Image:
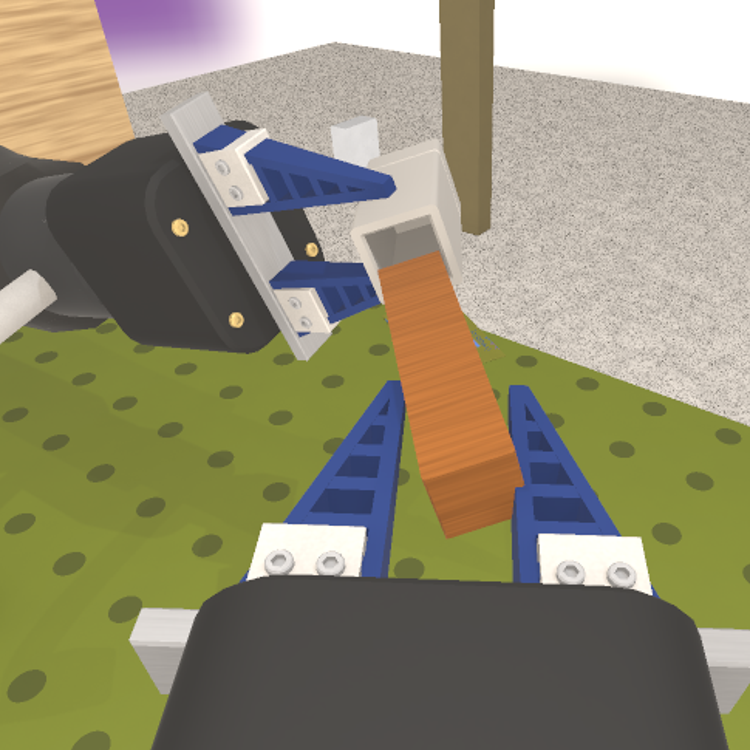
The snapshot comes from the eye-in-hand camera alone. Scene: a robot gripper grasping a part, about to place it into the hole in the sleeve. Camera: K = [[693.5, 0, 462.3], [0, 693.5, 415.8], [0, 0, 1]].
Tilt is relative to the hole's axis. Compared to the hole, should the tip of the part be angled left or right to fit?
Right.

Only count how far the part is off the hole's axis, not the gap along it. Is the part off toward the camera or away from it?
away

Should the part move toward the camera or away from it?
toward

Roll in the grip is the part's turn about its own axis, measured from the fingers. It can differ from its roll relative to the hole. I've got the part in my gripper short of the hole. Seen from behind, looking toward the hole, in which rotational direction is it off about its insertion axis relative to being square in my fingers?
Counter-clockwise

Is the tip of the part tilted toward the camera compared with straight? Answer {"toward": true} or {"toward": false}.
{"toward": false}

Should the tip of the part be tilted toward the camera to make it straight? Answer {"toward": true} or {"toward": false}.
{"toward": true}

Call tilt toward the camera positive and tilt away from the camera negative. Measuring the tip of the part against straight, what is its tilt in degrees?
-3°

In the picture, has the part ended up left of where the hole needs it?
No

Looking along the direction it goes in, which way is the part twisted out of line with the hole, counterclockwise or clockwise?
It's twisted 3° clockwise out of line.

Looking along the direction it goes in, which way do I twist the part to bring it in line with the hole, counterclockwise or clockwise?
Twist it 3° counterclockwise.

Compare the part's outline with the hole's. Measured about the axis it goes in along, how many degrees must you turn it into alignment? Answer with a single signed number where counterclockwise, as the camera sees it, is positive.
+3 degrees
